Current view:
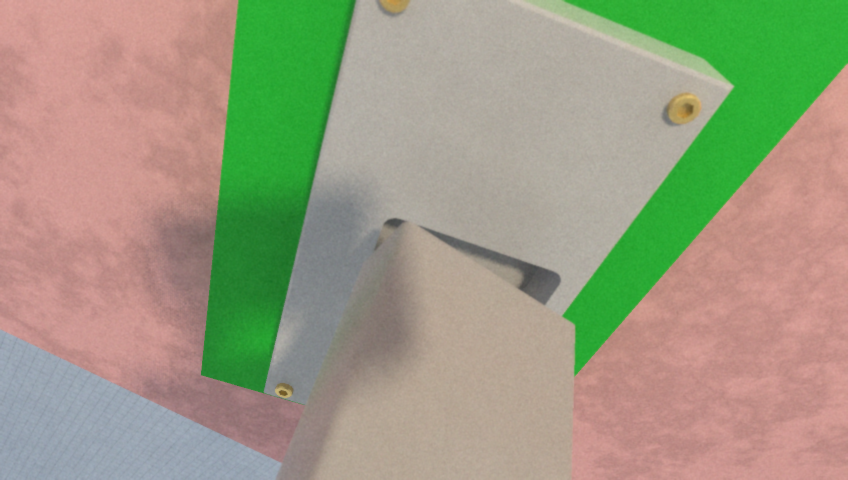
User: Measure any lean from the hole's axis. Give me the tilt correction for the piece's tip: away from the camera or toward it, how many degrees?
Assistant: Away from the camera, 10°
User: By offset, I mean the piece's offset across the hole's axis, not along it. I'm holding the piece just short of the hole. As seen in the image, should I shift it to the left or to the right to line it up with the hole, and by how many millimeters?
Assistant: To the left, 1.7 mm
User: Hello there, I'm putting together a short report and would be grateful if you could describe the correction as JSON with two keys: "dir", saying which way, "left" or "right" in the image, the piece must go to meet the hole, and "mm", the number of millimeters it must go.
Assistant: {"dir": "left", "mm": 1.7}
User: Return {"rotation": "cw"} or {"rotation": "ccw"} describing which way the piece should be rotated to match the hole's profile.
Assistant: {"rotation": "ccw"}
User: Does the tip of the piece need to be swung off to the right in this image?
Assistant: No.
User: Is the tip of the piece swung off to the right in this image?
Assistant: Yes.
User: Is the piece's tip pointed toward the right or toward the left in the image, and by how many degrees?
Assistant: Toward the right, 7°
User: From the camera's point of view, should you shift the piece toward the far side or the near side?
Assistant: The far side
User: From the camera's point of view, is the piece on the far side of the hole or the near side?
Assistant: The near side
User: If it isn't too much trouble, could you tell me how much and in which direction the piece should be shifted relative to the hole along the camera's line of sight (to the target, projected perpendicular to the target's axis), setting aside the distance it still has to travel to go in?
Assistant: 9.7 mm away from the camera
